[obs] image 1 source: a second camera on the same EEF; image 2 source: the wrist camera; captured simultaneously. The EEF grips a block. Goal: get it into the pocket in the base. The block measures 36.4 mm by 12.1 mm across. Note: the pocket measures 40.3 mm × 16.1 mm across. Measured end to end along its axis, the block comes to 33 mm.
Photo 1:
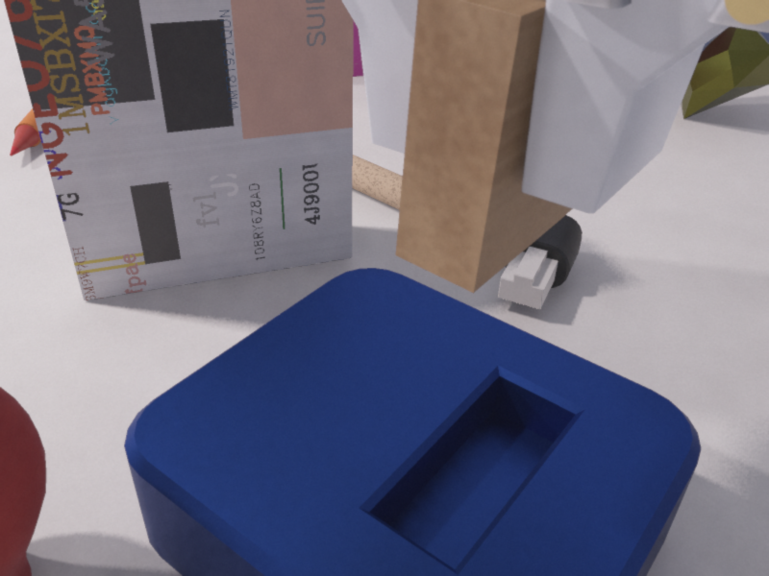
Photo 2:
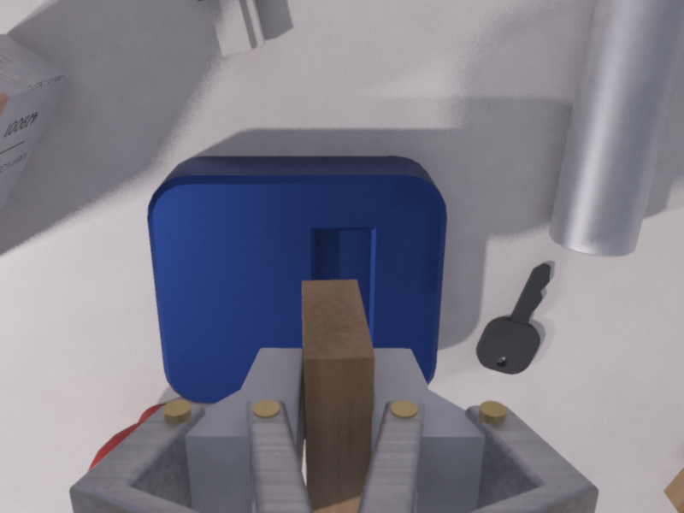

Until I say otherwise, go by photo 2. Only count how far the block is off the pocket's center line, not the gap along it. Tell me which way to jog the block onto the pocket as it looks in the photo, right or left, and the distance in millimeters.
Right, 4.4 millimeters

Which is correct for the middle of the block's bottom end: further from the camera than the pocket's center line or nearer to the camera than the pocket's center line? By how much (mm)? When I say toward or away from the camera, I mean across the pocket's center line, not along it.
6.0 mm nearer

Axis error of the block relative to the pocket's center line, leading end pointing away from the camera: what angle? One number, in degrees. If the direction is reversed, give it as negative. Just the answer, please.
0
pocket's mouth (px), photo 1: (480, 454)
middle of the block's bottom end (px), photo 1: (504, 219)
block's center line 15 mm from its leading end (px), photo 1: (523, 121)
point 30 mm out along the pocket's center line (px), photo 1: (503, 315)
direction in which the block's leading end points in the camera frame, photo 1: [-0.06, 0.80, 0.60]
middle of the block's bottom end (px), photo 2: (329, 352)
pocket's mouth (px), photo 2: (342, 296)
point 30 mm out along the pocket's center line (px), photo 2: (347, 348)
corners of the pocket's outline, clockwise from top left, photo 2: (314, 231), (371, 231), (368, 356), (315, 356)
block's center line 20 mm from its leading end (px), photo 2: (334, 403)
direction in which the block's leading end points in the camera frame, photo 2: [-0.07, -0.37, 0.93]
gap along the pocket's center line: 41.7 mm
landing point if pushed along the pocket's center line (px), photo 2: (326, 278)
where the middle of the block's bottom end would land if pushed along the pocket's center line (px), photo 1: (474, 422)
